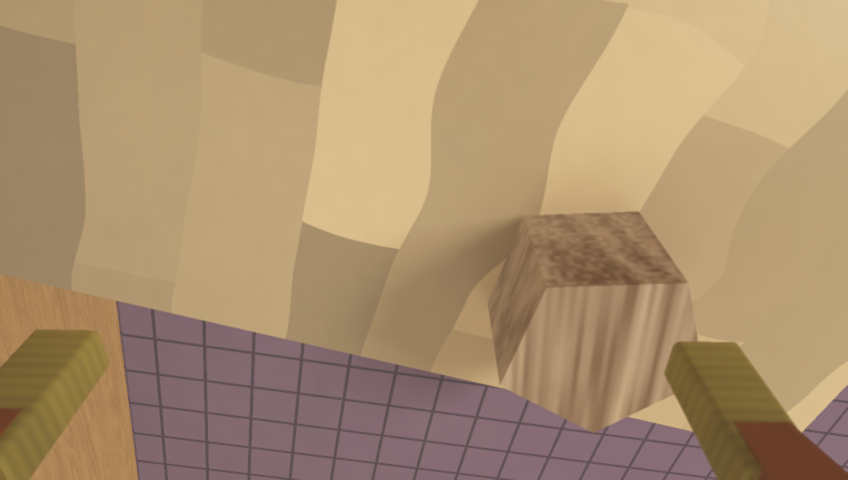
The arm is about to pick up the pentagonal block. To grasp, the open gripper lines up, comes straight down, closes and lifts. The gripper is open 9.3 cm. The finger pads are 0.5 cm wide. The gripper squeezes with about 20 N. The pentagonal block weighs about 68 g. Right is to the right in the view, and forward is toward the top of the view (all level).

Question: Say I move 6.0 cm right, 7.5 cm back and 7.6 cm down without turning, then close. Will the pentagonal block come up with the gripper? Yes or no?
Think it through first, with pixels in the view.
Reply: Open fingertips: (446, 362) and (710, 367)
Their height above the table: 2.4 cm
Way in: clear.
The fingers overlap it by 1.9 cm from their tips.
They meet a corner or a slope.
That's too steep for friction to hold.
Answer: No

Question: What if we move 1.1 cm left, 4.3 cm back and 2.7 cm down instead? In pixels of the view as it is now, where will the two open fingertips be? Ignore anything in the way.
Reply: (167, 403) and (543, 409)

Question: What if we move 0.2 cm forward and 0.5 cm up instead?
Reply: (84, 359) and (683, 370)
